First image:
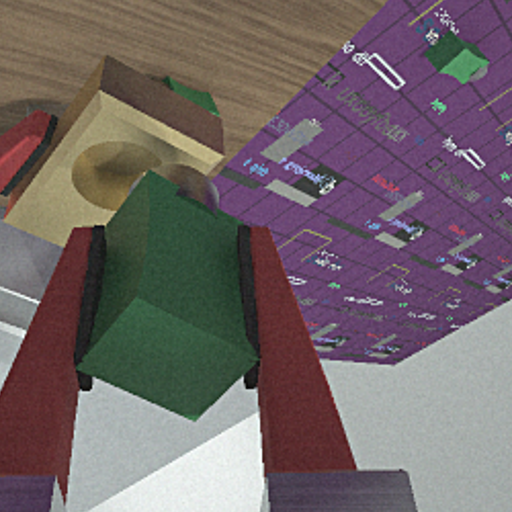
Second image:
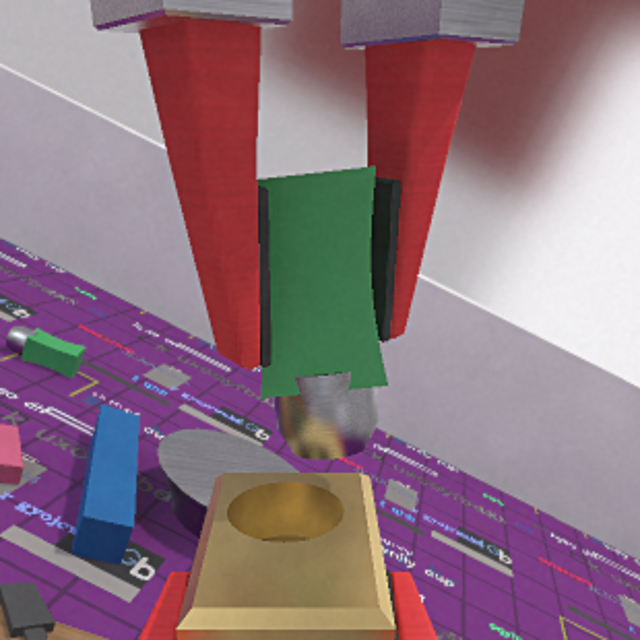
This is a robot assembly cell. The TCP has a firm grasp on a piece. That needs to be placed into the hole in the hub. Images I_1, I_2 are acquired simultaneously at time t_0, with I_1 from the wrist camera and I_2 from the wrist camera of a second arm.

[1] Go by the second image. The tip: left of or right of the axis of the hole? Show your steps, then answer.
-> Tip at x=330, y=447, hole at x=285, y=509
Gap along the axis ≈ 7.9 mm
Pushed straight in, it lands at x=329, y=483
Its miss has a component of 43.5 px right
Scale that way ≈ 5.29 px/mm
Offset = 43.5 / 5.29 = 8.2 mm
So: right
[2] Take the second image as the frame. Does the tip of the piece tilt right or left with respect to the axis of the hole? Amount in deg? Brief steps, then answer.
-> Tip at x=330, y=447
30 mm back along its center line: x=314, y=282
If it were straight, that would be at x=332, y=285
The difference has a component of 17.4 px left
At about 5.87 px/mm, that's 17.4 / 5.87 = 3.0 mm
Its tail end leans asin(3.0 / 30) = 6° that way, so its tip points right
So: right, 6°
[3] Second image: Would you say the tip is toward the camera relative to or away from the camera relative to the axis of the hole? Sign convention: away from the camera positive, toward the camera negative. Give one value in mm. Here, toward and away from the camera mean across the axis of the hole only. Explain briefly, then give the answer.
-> The second image: tip at x=330, y=447, hole at x=285, y=509
The first image: tip at x=174, y=190, hole at x=119, y=177
Let g be the gap along the axis, d the offset away from the second image's camera, and s the offset to the right in the second image
s ≈ 8.2 mm
In the second image it looks 11.6 mm out along the axis: 0.86 g + 0.51 d - 0.02 s = 11.6
In the first image it looks 1.4 mm out along the axis: 0.68 g - 0.66 d + 0.31 s = 1.4
Solving: g = 7.9 mm, d = 9.8 mm
So: 9.8
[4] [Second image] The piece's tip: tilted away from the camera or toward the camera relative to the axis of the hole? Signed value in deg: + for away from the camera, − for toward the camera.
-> -8
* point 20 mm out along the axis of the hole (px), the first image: x=111, y=245
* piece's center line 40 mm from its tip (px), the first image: x=168, y=332
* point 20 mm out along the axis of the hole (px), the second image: x=283, y=407
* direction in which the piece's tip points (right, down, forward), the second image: [0.10, 0.93, 0.36]
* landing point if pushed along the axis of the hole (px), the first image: x=174, y=166
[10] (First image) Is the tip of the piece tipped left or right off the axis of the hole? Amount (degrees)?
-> right, 1°
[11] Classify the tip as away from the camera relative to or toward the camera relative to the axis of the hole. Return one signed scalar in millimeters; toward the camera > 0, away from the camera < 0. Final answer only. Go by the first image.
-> 4.7
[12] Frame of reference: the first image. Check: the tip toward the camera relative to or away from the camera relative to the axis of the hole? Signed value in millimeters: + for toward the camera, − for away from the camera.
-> 4.7
